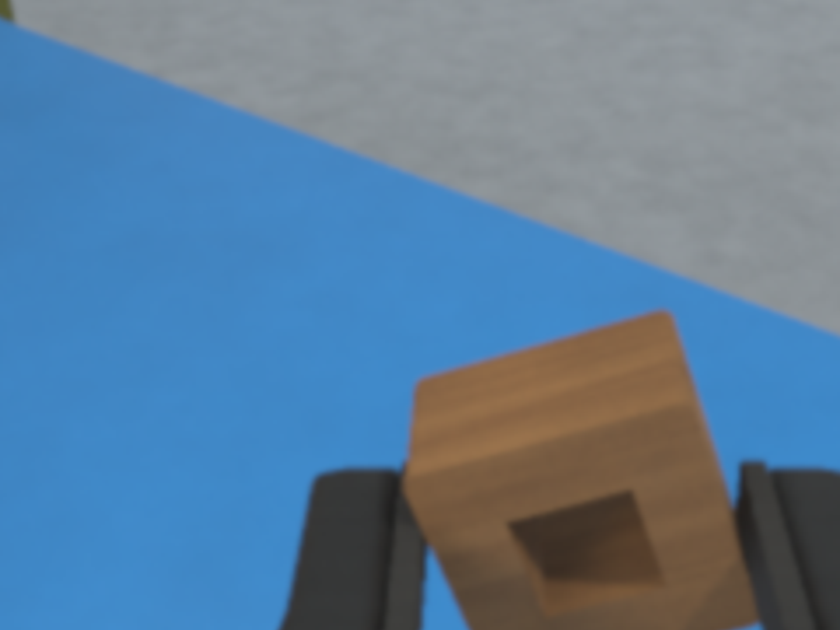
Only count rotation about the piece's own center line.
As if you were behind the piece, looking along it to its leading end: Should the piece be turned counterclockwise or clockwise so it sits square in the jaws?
Clockwise

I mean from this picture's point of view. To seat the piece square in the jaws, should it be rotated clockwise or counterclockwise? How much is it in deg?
Clockwise, 18.6°
